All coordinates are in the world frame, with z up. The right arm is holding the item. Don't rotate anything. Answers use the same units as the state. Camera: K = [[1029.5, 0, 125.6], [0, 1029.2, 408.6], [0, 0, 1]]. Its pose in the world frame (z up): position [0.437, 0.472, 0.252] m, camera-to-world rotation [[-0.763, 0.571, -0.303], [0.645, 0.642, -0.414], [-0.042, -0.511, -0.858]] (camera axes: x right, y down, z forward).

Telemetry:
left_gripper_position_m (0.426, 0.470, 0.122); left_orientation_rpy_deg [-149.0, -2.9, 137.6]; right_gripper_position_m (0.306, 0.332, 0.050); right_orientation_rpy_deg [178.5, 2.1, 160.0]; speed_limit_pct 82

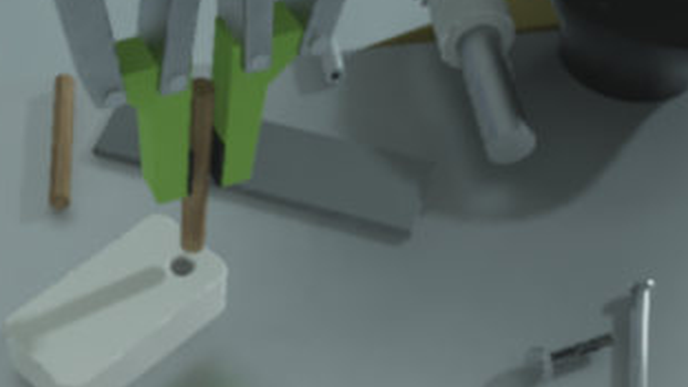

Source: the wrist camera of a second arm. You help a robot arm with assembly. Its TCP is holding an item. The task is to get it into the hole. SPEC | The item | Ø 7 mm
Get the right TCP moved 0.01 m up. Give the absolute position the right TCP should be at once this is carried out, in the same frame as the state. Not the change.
(0.306, 0.332, 0.060)
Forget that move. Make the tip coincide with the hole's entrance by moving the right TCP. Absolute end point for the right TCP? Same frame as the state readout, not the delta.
(0.310, 0.332, 0.043)
